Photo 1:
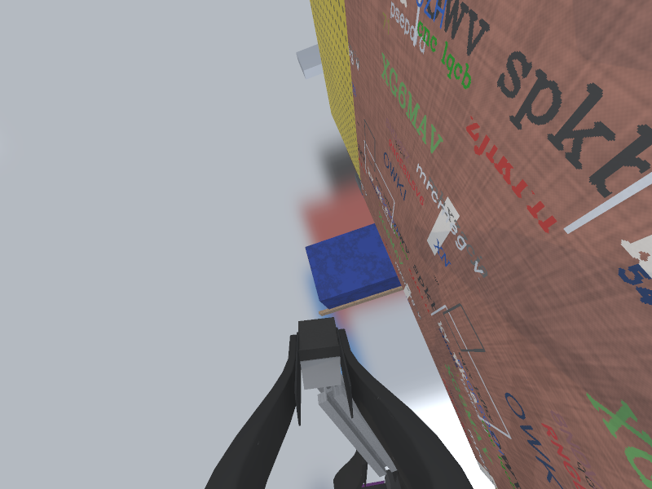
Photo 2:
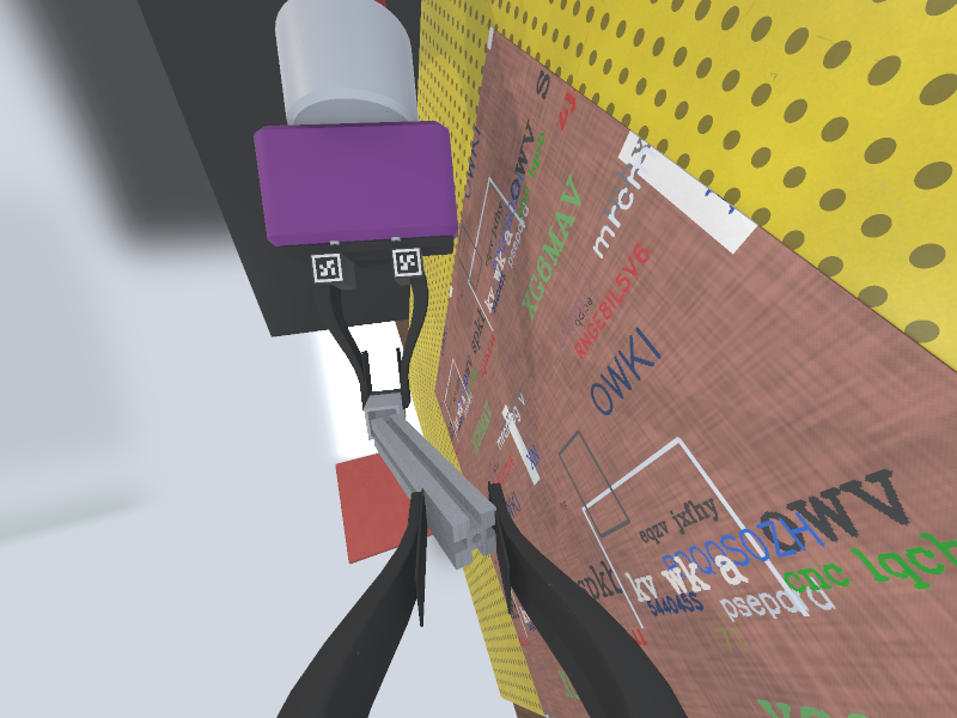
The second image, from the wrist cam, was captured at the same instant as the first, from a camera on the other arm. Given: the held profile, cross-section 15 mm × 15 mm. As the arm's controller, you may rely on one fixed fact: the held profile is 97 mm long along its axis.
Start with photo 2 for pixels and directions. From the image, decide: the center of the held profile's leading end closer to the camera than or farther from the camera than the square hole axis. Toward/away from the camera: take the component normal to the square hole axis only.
Closer
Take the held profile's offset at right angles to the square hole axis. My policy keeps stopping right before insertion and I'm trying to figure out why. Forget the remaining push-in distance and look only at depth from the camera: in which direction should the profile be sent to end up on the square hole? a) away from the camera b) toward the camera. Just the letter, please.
a
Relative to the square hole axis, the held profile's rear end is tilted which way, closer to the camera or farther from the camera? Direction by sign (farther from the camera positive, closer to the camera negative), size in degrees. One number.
-10
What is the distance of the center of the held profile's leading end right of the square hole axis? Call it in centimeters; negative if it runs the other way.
0.3
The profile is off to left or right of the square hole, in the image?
Right
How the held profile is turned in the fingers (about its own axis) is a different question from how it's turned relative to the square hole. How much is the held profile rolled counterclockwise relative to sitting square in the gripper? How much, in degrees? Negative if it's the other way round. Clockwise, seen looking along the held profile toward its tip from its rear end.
0
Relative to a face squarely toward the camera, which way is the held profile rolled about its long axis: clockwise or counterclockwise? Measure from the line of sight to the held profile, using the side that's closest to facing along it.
Clockwise
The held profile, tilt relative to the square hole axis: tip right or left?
Left
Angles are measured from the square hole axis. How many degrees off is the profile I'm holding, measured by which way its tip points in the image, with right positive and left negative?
-20°
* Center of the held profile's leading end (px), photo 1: (328, 386)
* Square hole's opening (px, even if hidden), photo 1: (321, 370)
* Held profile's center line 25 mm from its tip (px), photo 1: (346, 409)
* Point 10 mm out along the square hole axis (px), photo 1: (322, 382)
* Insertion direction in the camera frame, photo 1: [-0.06, -0.90, -0.44]
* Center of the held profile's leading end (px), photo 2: (386, 429)
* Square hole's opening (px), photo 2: (383, 422)
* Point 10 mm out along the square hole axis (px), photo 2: (381, 430)
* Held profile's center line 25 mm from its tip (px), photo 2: (401, 447)
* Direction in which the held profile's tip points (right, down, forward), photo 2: [-0.50, -0.17, 0.85]
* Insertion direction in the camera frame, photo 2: [-0.13, -0.25, 0.96]
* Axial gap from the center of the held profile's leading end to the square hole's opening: 1.2 cm
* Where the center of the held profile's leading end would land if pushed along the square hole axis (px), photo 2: (389, 420)
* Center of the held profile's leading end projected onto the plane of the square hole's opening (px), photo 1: (327, 371)
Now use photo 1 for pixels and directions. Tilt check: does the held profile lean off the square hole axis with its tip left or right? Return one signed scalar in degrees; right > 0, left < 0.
-23
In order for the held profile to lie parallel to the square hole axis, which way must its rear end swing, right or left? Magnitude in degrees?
23 degrees left
